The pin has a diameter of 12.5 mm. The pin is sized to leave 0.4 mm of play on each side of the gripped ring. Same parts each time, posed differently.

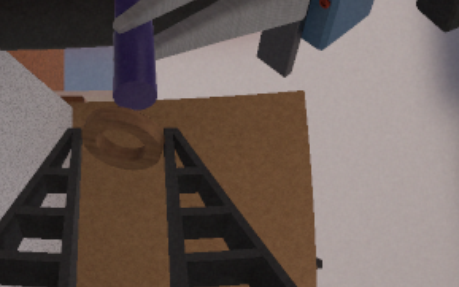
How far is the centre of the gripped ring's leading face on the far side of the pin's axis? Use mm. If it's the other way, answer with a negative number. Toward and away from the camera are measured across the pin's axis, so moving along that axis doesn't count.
0
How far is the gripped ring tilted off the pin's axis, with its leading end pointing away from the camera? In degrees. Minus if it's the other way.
0
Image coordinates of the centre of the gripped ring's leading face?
(125, 132)
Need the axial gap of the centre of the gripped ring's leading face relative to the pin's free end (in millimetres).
13 mm

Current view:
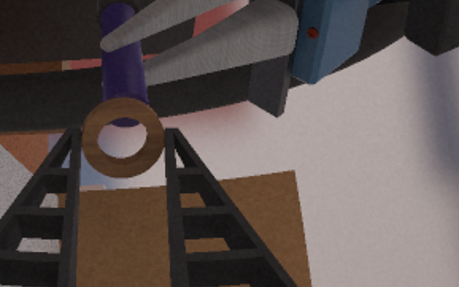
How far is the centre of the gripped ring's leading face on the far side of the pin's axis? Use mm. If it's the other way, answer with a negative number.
+3
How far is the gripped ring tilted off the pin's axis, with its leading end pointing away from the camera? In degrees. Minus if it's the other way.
+20
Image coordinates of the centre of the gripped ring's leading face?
(121, 135)
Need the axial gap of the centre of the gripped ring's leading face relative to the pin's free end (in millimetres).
6 mm

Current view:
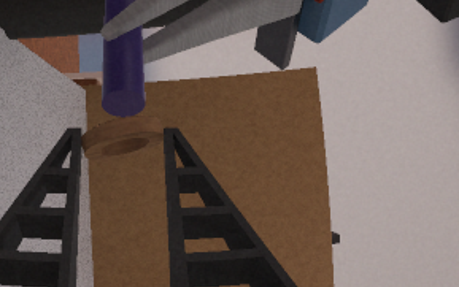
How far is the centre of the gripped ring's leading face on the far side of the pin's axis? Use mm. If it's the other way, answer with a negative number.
-4
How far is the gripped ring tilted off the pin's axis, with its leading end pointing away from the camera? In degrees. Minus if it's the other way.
-17
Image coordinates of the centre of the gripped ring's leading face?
(120, 131)
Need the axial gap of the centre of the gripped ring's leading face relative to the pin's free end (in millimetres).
13 mm

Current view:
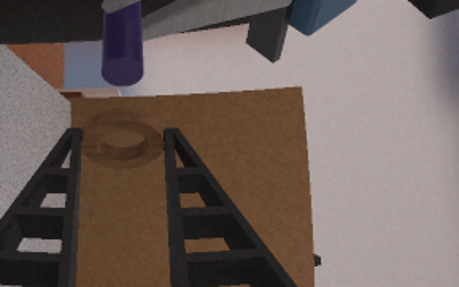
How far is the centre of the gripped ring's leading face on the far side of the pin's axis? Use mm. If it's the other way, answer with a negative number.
0
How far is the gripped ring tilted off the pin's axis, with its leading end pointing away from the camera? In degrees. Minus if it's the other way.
0
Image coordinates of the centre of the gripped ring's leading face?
(122, 132)
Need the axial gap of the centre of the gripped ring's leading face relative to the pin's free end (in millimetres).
22 mm

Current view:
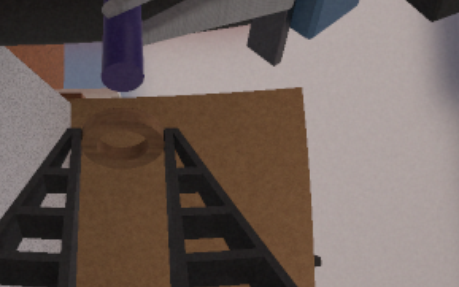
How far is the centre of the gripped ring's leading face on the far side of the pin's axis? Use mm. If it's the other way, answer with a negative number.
0
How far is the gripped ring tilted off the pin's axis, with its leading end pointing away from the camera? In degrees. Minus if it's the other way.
0
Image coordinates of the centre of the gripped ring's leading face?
(122, 132)
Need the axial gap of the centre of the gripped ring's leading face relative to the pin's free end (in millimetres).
20 mm

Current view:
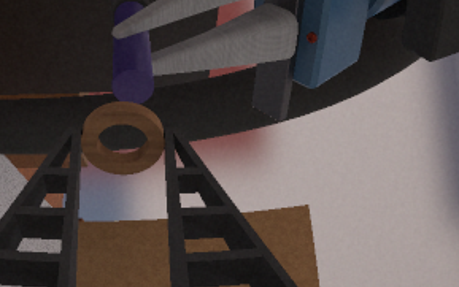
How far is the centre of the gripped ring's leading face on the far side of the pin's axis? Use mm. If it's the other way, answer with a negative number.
+1
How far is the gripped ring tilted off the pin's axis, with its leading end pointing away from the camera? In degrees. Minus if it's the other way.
0
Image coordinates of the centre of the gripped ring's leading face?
(122, 133)
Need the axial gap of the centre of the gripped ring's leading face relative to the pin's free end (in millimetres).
22 mm

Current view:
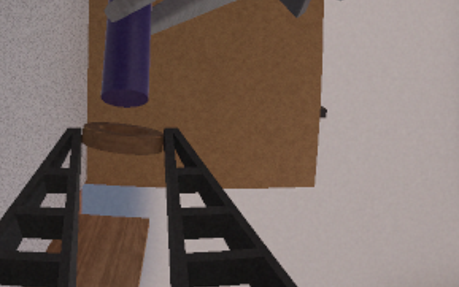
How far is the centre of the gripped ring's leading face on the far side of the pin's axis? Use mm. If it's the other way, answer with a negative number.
+4
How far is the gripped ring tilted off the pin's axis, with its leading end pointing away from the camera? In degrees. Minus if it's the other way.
-28
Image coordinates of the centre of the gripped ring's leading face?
(123, 129)
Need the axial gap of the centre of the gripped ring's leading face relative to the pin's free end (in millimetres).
7 mm
